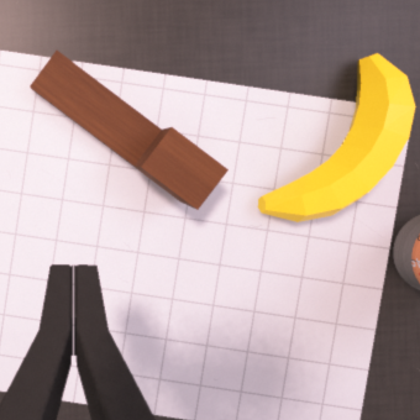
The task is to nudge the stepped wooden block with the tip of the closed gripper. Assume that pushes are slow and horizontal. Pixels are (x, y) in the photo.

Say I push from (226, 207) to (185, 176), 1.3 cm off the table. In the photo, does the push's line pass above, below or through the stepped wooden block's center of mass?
Through it

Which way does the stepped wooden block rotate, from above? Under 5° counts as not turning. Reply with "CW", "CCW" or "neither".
neither
